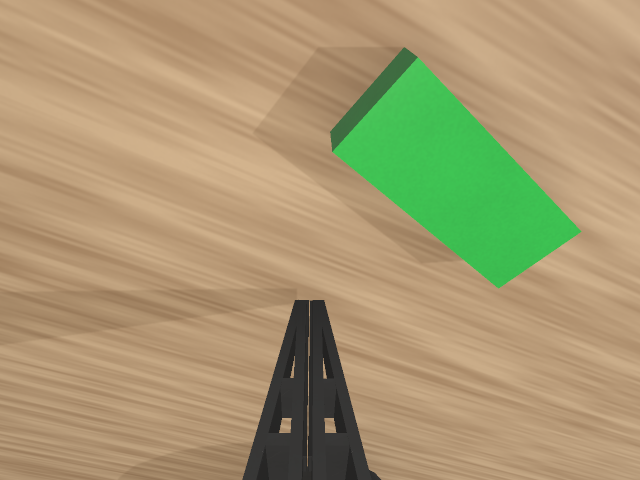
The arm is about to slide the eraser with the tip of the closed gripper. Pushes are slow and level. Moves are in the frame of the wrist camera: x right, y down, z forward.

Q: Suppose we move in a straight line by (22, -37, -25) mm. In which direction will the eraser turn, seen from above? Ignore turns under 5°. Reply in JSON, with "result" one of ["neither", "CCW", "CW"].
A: {"result": "CW"}

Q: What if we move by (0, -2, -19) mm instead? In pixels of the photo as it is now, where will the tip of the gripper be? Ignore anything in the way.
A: (307, 313)
